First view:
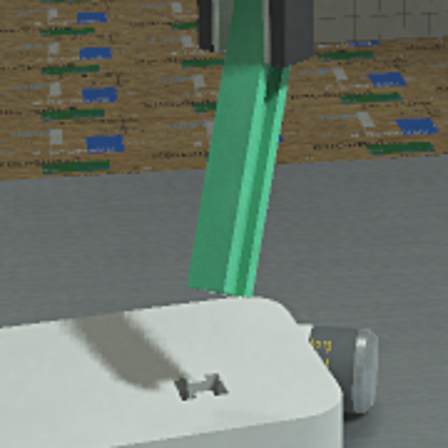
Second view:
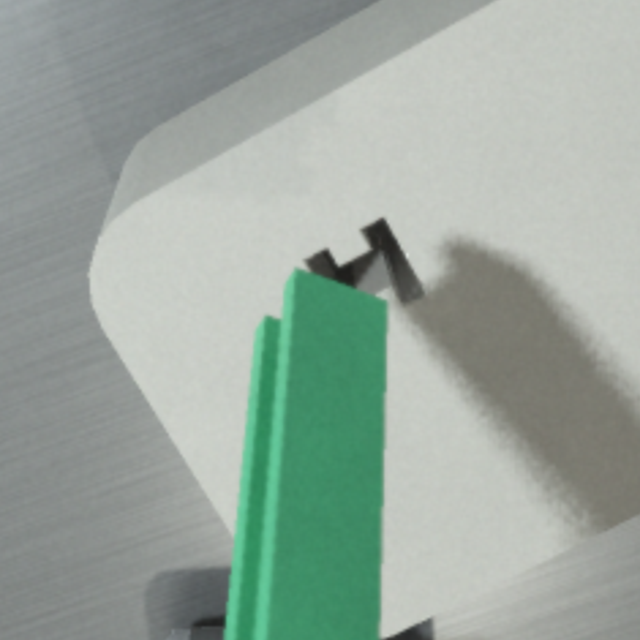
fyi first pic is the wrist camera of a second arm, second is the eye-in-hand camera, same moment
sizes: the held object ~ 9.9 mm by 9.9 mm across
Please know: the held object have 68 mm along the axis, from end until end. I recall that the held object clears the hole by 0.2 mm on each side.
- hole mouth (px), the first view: [200, 386]
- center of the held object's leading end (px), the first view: [219, 293]
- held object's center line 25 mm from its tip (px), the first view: [239, 174]
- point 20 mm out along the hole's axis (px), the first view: [196, 303]
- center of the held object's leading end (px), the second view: [320, 312]
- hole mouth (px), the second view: [365, 277]
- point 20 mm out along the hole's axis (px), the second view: [378, 332]
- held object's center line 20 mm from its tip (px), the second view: [310, 471]
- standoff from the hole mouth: 24.6 mm
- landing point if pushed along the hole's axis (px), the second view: [312, 247]
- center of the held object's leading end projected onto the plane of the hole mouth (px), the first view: [222, 396]

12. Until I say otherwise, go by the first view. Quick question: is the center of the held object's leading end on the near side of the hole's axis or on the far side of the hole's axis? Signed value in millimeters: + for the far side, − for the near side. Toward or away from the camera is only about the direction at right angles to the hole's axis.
-5.1

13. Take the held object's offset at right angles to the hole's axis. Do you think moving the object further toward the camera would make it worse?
Yes

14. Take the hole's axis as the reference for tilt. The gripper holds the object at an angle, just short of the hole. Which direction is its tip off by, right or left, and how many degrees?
Left, 12 degrees

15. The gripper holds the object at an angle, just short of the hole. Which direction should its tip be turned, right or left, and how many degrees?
Right, 12 degrees

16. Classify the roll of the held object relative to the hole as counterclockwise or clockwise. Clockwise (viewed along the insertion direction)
counterclockwise

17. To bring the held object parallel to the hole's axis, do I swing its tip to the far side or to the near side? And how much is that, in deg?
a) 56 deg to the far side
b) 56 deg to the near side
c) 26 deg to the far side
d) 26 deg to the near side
c

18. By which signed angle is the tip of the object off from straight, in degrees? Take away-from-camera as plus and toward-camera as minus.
-26°
